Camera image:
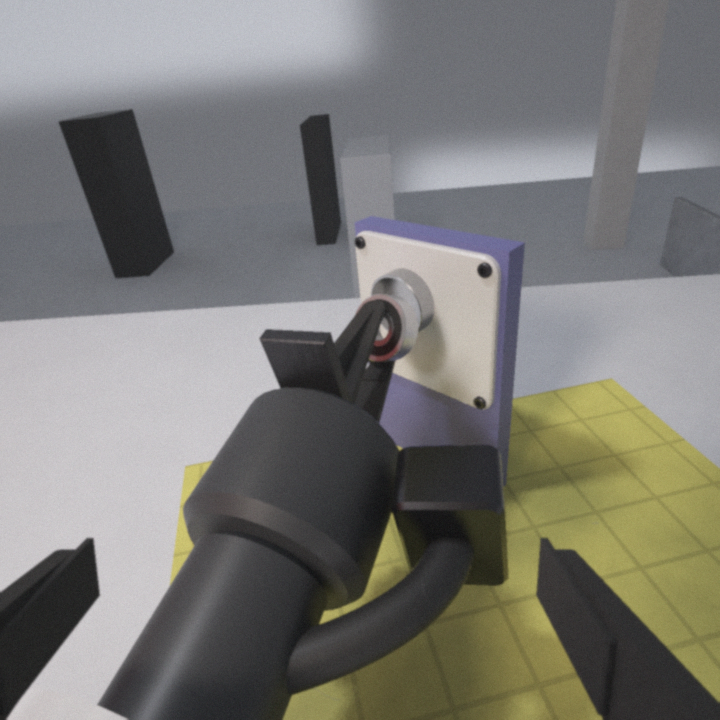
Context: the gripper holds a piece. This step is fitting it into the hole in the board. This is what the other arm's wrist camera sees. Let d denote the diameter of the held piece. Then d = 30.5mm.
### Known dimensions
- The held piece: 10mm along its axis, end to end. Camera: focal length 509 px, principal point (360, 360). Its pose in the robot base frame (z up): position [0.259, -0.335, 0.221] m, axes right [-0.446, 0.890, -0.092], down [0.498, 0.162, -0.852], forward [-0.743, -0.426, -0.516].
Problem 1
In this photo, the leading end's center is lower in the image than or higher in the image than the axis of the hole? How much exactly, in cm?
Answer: Lower, 0.77 cm

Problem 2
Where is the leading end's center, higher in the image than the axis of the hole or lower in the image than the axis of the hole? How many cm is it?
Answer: Lower, 0.77 cm

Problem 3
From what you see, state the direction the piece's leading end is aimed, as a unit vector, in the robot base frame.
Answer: [-0.87, 0.22, -0.44]

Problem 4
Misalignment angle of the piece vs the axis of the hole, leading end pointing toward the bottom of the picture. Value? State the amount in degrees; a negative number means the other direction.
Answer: 19

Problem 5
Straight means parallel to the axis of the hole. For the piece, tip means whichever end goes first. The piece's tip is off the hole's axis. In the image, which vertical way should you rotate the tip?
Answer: Up

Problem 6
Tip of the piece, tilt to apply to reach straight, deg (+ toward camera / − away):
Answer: 19°

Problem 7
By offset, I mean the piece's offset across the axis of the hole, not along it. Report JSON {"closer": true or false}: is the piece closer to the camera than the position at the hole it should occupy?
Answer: {"closer": true}

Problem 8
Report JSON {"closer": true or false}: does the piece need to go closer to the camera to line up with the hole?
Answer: {"closer": false}

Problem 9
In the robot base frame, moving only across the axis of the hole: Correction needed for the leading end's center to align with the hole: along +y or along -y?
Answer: -y

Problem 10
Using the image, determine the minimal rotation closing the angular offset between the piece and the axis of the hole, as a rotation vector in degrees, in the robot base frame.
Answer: [8, 25, -3]
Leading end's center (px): (390, 328)
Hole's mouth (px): (394, 307)
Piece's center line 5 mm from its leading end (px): (383, 328)
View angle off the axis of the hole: 48°
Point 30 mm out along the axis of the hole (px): (352, 331)
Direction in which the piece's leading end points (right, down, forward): [0.63, -0.02, 0.78]
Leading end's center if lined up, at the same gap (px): (370, 321)
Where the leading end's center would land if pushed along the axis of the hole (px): (414, 314)
